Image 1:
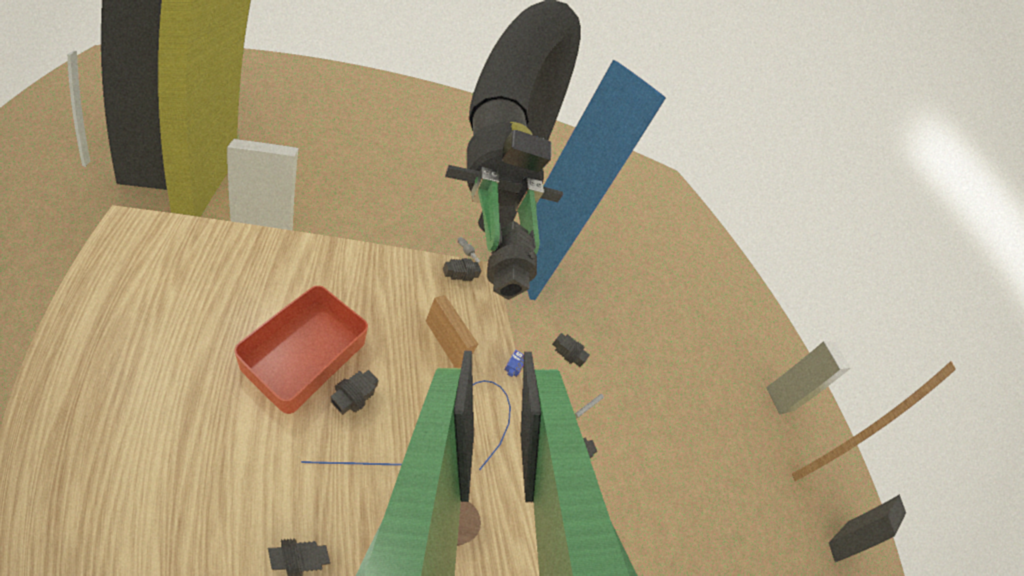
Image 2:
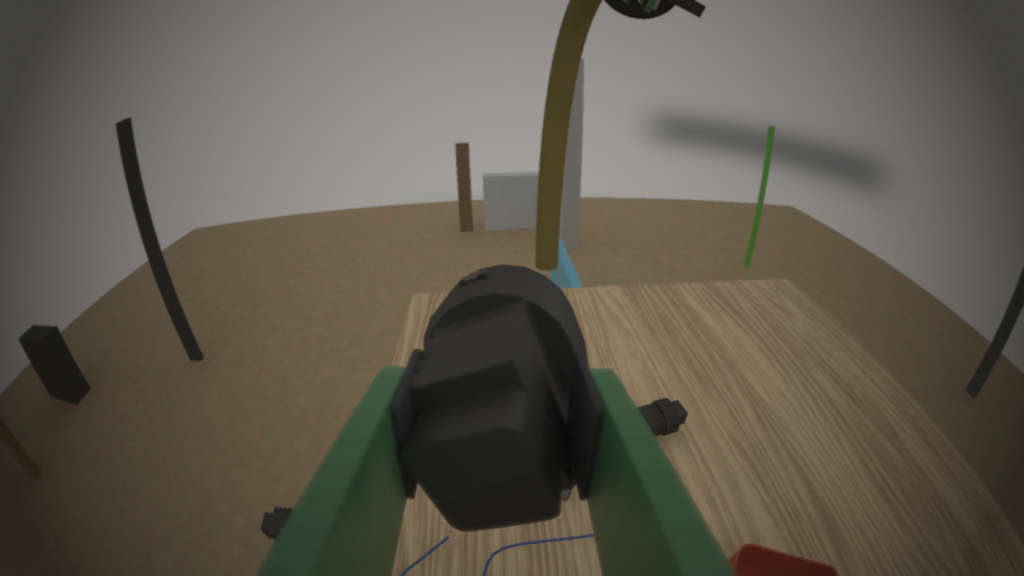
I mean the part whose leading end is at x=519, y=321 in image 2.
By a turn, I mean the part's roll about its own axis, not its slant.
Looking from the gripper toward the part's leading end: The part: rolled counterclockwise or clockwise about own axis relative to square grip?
counterclockwise

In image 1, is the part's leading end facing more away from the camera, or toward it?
toward

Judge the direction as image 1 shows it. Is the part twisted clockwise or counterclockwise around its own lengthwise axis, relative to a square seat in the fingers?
clockwise
